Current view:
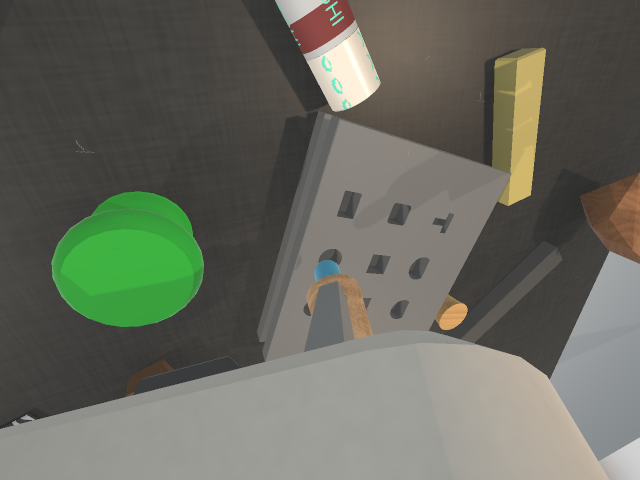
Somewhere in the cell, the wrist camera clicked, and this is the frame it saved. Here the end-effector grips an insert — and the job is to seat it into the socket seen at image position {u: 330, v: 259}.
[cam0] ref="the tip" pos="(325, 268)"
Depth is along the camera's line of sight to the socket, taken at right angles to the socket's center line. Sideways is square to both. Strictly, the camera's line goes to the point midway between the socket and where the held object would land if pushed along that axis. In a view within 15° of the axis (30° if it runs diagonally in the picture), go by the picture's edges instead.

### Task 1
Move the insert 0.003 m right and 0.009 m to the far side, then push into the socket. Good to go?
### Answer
No. Swing the insert's tail end 12° right, pivoting on its tip. Then make that move, and guide it straight in.
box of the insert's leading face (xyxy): [315, 259, 336, 276]
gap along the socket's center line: 0.014 m
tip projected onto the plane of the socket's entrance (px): (314, 250)
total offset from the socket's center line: 0.010 m
